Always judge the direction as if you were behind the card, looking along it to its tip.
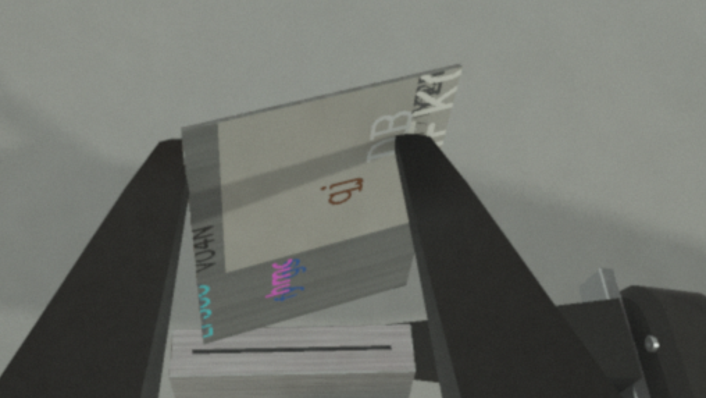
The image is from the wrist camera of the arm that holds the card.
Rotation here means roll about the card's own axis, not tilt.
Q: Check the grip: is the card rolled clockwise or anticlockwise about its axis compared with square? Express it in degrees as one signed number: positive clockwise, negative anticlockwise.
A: -17
